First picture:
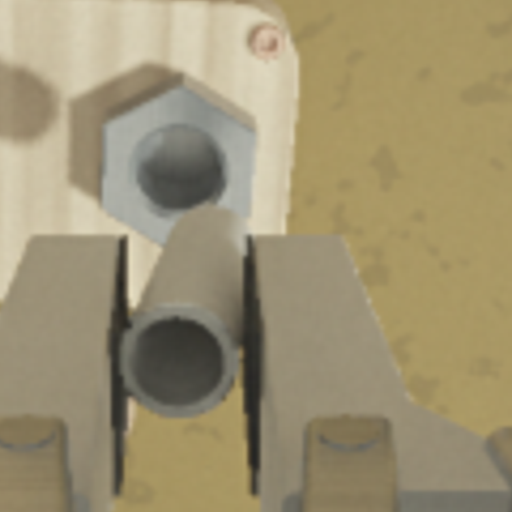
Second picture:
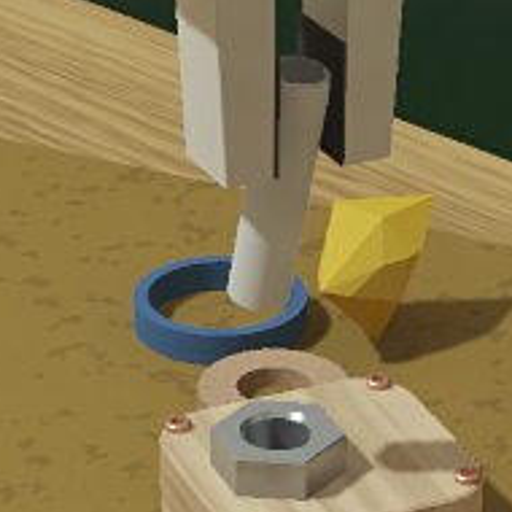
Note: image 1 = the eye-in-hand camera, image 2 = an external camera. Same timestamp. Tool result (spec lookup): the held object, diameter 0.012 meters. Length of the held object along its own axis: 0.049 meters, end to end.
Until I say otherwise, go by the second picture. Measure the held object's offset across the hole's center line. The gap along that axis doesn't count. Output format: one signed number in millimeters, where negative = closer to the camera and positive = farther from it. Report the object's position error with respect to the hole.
-2
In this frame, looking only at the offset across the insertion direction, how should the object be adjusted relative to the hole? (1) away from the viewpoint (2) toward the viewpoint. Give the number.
1
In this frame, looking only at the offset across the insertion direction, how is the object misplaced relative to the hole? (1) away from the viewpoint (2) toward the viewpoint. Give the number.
2
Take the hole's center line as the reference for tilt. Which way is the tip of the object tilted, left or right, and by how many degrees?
Left, 9 degrees
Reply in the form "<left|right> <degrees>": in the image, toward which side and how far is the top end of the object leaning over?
right 9
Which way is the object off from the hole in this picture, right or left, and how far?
Left, 4 mm
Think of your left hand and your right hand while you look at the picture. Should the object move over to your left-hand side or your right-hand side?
It should move over to the right-hand side.
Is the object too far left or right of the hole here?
left
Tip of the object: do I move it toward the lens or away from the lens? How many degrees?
Toward the lens, 6°
